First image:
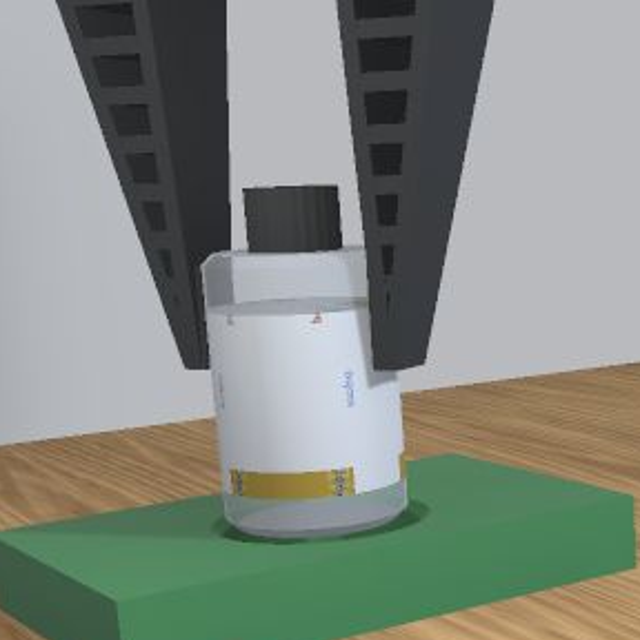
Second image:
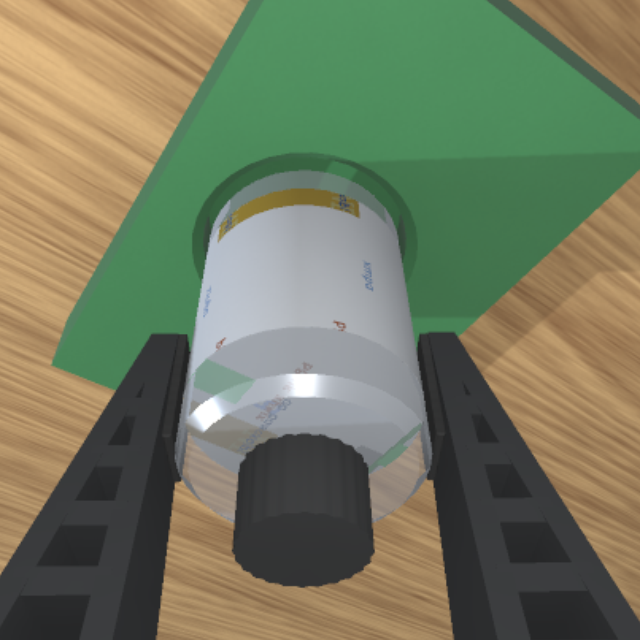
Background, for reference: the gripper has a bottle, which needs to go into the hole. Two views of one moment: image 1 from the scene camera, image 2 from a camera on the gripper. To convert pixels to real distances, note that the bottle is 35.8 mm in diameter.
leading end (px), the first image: (318, 518)
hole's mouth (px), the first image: (321, 517)
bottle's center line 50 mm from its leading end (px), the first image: (297, 267)
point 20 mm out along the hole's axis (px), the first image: (313, 420)
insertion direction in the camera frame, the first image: [0.04, 0.97, 0.24]
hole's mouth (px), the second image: (304, 254)
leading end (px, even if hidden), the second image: (304, 248)
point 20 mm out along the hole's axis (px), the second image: (305, 322)
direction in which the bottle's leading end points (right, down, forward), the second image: [0.00, -0.69, 0.73]
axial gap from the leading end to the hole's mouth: 0 mm
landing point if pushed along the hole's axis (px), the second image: (304, 247)
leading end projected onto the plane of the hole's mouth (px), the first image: (318, 519)
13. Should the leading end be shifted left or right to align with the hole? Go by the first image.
right
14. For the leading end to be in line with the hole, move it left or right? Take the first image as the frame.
right
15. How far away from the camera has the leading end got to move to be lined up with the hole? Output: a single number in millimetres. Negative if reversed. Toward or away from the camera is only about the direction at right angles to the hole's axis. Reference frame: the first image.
1
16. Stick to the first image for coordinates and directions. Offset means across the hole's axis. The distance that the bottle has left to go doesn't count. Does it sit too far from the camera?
No.
